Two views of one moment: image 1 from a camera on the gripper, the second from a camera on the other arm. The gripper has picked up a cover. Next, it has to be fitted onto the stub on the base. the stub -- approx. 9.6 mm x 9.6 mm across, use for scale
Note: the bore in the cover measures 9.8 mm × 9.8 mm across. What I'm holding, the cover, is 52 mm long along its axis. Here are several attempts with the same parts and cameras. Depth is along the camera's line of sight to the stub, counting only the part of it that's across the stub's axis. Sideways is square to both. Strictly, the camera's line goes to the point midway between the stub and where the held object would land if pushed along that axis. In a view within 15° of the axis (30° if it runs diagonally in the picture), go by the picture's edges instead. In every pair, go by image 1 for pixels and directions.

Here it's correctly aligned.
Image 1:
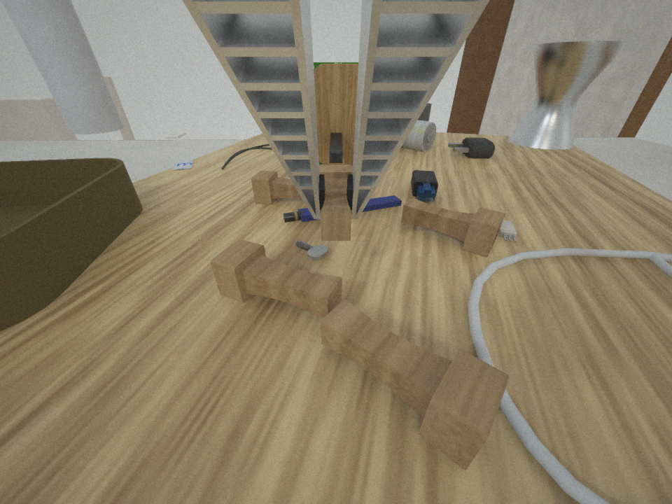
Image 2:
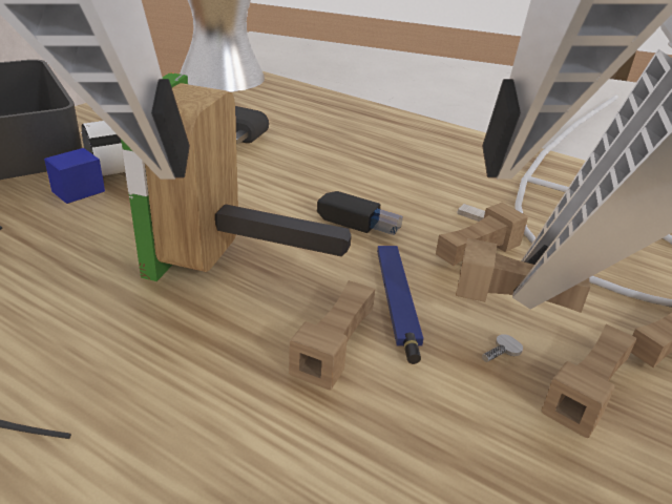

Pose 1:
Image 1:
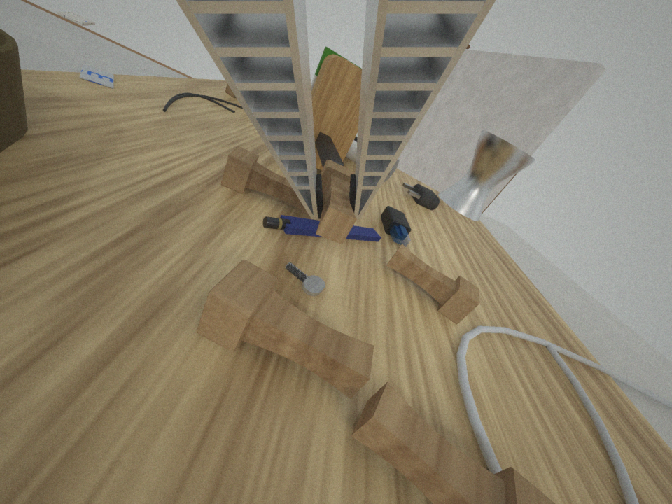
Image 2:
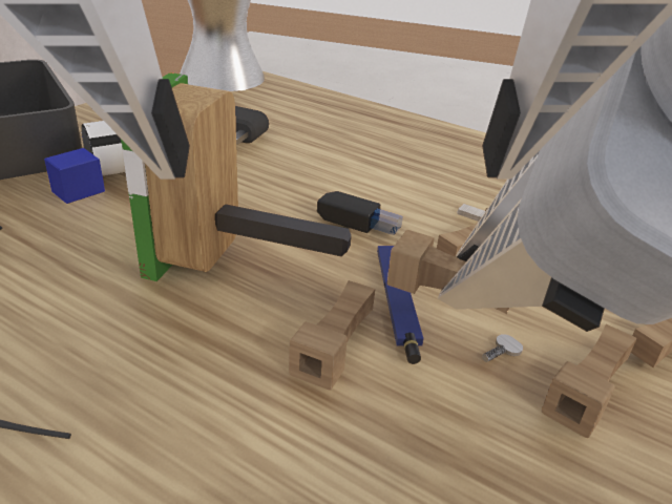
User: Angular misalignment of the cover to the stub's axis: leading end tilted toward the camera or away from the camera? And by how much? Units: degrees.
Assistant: Away, 7 deg
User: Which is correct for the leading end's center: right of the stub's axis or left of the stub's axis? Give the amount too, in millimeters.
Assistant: Left, 2.0 mm
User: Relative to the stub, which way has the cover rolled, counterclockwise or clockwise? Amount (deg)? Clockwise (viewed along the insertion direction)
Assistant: Counterclockwise, 1 deg
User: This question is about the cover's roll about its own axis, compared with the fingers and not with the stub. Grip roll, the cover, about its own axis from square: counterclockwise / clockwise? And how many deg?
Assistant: Clockwise, 25 deg
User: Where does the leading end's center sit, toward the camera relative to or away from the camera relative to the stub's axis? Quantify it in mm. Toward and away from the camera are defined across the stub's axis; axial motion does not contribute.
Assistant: Toward, 2.8 mm
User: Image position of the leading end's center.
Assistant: (335, 181)
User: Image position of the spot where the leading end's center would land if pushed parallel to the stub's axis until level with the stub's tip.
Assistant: (330, 166)

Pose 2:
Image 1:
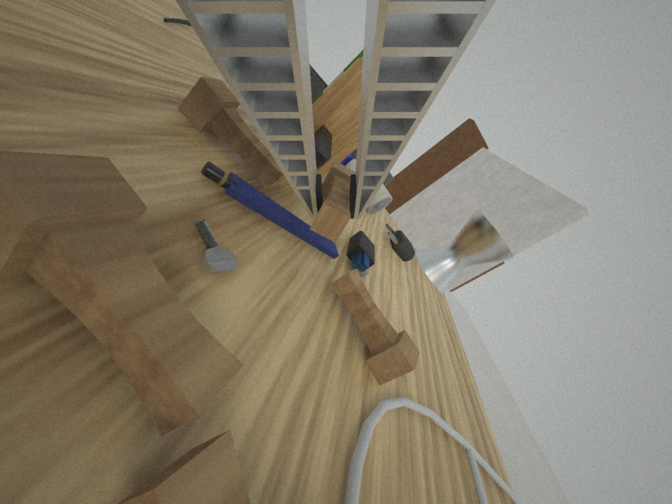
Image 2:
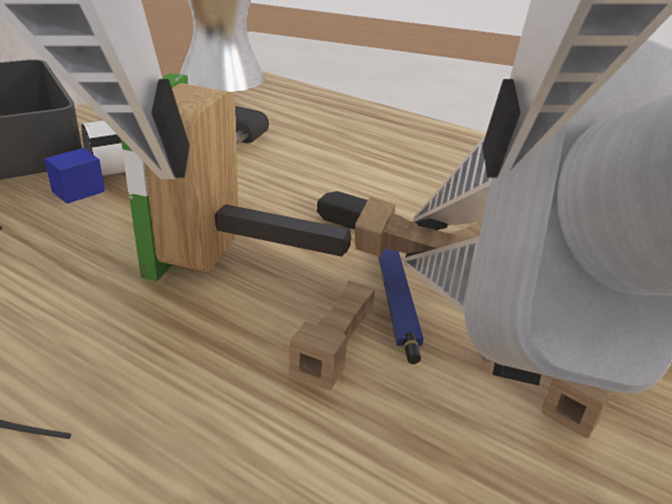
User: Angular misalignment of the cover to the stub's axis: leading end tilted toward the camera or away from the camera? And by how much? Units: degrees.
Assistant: Away, 2 deg
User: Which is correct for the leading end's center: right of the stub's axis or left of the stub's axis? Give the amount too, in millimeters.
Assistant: Right, 13.9 mm
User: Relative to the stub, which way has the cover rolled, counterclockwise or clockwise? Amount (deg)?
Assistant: Counterclockwise, 22 deg
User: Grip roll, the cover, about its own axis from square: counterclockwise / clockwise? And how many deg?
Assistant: Clockwise, 27 deg
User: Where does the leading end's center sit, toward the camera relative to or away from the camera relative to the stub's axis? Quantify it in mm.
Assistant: Away, 13.4 mm
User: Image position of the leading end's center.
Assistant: (342, 184)
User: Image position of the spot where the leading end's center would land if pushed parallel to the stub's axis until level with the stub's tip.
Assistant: (342, 183)

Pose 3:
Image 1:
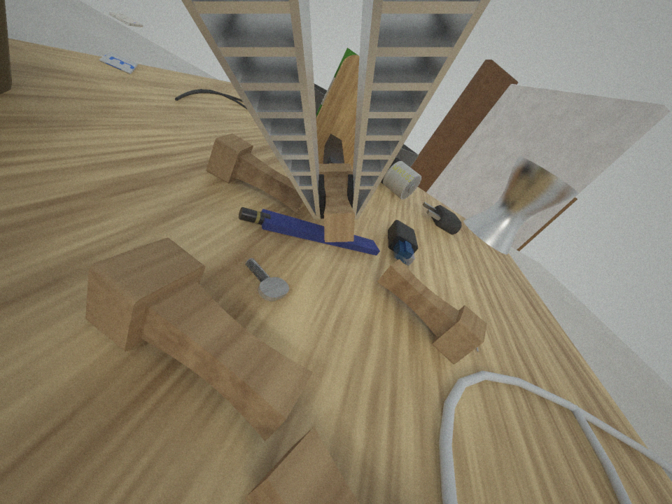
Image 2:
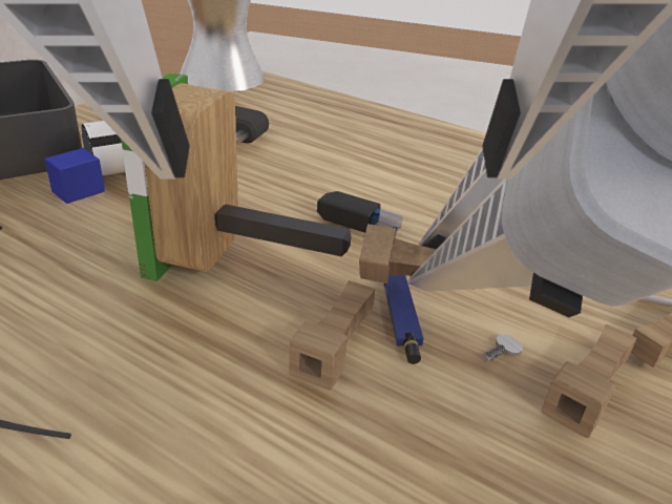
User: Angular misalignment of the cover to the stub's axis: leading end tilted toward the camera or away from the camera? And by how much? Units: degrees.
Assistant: Toward, 1 deg
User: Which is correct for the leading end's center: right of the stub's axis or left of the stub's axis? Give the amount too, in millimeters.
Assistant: Left, 0.1 mm
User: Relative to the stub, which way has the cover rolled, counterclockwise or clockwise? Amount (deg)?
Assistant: Counterclockwise, 29 deg
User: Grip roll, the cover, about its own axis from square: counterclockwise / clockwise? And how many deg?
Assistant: 0 deg
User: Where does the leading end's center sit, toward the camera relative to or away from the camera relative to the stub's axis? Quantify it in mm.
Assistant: Away, 4.8 mm
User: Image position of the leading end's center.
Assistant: (333, 180)
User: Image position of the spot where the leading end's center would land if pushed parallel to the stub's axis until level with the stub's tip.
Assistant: (333, 176)

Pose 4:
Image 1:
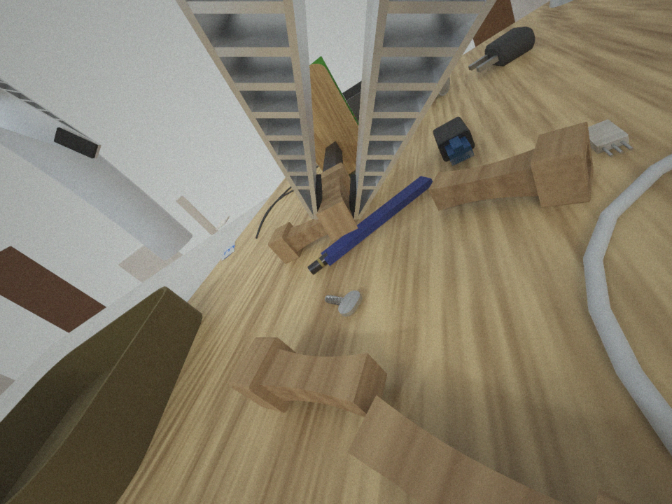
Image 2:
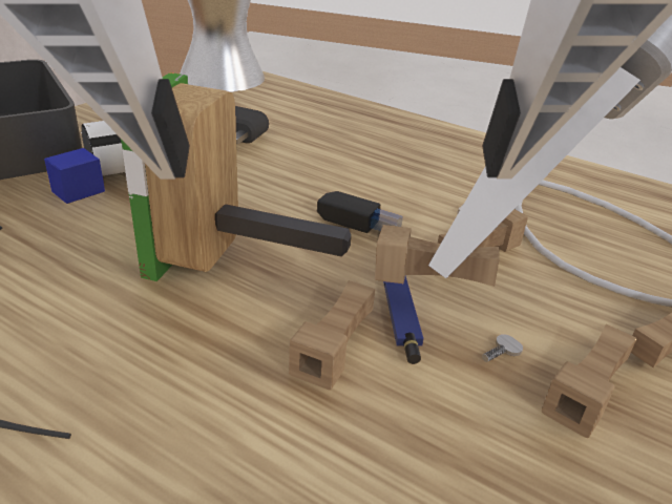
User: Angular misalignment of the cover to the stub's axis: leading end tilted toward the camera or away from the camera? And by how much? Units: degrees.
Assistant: Away, 5 deg
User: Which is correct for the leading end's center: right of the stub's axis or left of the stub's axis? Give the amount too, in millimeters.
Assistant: Right, 0.9 mm
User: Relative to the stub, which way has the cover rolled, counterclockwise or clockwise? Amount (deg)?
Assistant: Clockwise, 5 deg
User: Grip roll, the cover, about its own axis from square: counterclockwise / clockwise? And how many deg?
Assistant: Counterclockwise, 28 deg
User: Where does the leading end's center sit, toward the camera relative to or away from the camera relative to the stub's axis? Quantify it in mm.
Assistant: Away, 1.1 mm
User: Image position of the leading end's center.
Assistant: (334, 185)
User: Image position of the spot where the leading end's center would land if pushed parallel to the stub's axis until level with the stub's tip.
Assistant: (334, 177)

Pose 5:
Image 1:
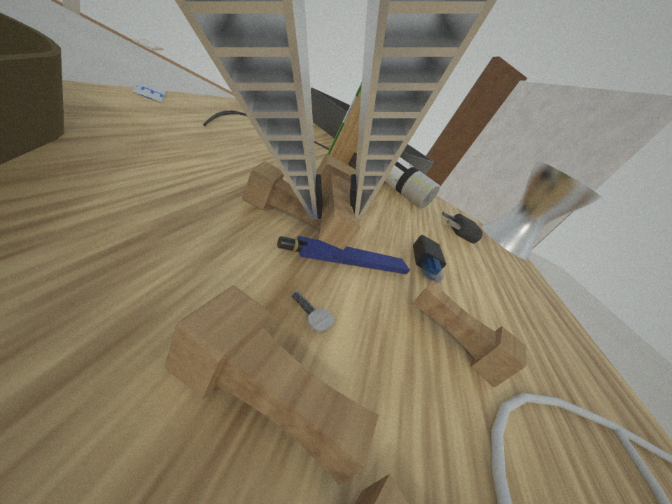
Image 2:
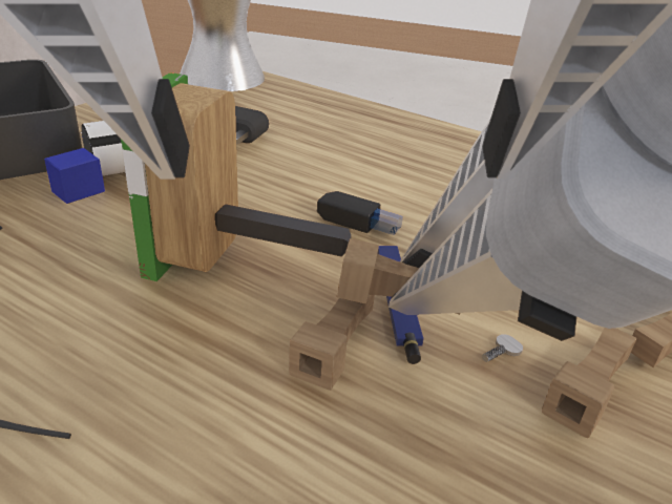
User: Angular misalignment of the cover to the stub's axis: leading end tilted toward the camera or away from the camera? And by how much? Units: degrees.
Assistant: Toward, 7 deg
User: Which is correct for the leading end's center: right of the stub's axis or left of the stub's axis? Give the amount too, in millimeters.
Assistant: Left, 16.3 mm
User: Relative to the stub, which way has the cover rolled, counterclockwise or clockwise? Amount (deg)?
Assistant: Clockwise, 3 deg
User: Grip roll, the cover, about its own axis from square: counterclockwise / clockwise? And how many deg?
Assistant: Clockwise, 31 deg
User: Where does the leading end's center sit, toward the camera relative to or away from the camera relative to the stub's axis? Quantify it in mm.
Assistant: Toward, 11.9 mm
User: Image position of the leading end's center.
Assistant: (333, 176)
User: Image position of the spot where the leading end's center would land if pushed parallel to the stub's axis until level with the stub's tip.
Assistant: (333, 175)
